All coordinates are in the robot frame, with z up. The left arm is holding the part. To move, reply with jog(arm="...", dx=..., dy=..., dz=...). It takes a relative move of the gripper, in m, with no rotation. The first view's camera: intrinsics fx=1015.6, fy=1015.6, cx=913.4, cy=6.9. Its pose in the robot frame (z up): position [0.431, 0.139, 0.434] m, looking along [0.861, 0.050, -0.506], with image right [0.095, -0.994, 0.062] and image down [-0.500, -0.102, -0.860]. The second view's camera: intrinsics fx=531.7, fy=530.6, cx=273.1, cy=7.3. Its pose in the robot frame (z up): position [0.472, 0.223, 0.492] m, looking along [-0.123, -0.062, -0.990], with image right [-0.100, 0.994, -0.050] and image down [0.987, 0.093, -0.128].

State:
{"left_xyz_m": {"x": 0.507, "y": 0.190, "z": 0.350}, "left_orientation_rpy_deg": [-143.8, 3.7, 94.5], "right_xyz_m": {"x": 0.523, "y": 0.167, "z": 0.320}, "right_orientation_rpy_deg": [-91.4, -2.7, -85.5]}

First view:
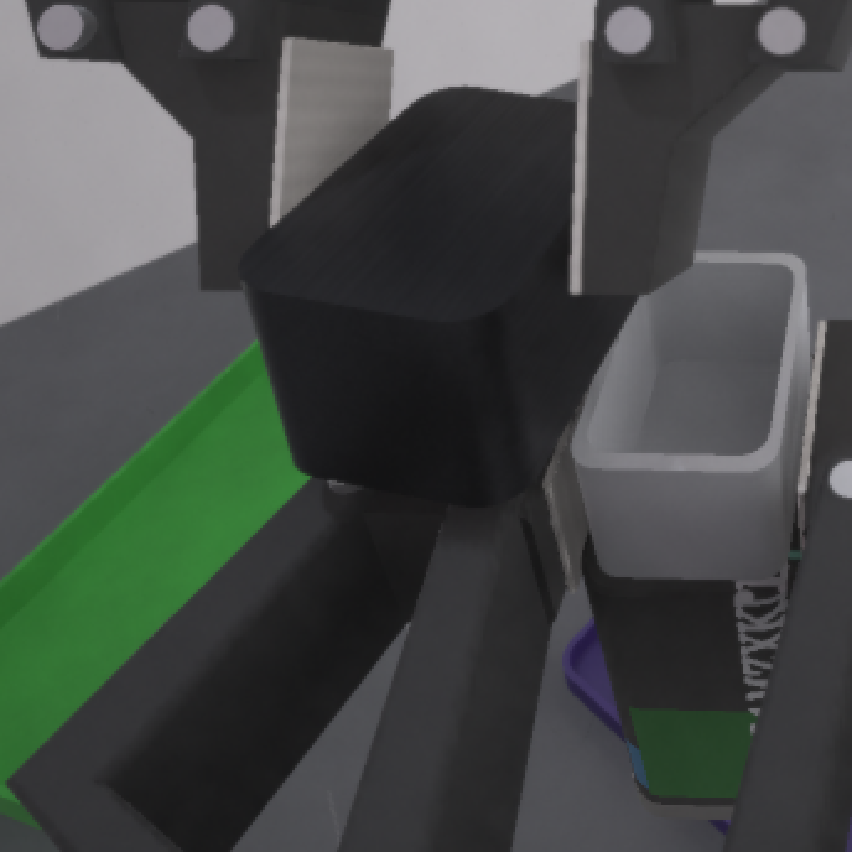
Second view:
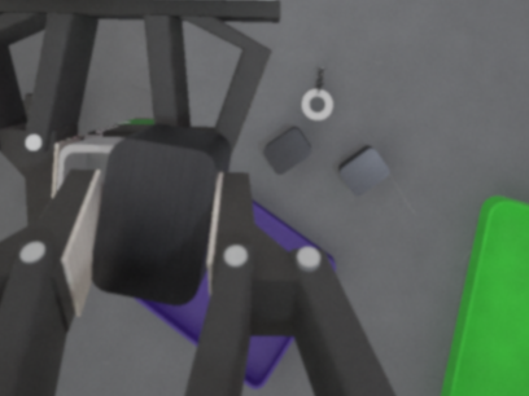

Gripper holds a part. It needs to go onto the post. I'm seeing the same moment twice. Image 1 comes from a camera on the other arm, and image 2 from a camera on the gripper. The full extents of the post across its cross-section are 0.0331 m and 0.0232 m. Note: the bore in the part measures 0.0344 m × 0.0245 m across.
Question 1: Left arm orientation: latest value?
[-143.8, 3.7, 94.5]
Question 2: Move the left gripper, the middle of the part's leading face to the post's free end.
jog(arm="left", dx=0.006, dy=-0.024, dz=-0.001)
